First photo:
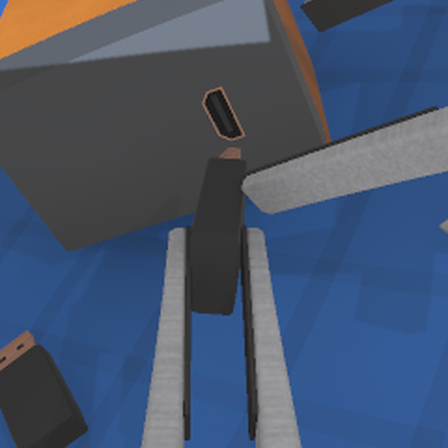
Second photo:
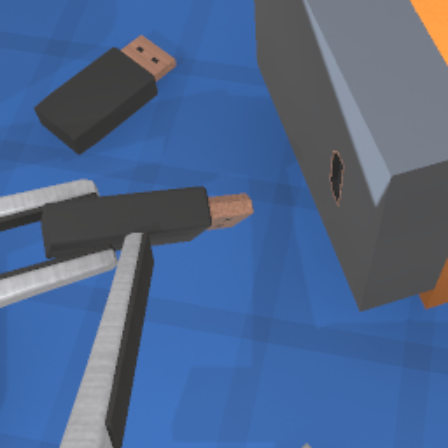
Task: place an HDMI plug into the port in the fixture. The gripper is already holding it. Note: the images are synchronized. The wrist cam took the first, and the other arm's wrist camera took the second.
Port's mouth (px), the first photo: [222, 115]
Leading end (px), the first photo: [229, 176]
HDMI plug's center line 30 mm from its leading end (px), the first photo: [217, 249]
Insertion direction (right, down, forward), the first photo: [0.00, -0.71, 0.70]
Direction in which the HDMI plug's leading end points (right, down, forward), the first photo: [0.12, -0.51, 0.85]
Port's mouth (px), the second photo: [336, 176]
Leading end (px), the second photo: [241, 209]
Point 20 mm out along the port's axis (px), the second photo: [242, 202]
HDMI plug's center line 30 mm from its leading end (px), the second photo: [90, 227]
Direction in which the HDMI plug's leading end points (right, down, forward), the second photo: [0.92, -0.13, 0.37]
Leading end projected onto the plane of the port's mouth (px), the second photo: [336, 182]
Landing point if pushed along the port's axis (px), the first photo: [226, 121]
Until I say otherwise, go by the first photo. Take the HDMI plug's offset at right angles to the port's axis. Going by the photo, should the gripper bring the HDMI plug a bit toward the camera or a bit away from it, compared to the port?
A bit toward the camera, 1.7 mm.
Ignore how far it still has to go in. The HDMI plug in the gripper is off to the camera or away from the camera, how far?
Away from the camera, 1.7 mm.
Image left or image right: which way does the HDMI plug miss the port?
Image right
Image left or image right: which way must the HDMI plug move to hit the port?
Image left
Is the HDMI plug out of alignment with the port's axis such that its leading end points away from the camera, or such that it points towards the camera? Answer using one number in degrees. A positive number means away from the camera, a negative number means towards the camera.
14
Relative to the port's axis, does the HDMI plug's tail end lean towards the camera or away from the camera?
Towards
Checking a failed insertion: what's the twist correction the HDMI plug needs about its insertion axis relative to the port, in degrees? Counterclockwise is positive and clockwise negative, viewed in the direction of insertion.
23°
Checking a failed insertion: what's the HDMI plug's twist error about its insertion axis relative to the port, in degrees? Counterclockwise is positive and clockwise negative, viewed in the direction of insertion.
-23°
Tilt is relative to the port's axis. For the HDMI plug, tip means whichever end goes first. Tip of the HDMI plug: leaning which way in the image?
Right
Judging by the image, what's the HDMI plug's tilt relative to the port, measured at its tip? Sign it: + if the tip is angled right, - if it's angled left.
6°
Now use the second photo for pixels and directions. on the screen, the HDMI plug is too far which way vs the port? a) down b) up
a
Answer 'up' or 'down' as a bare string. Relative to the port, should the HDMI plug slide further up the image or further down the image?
up
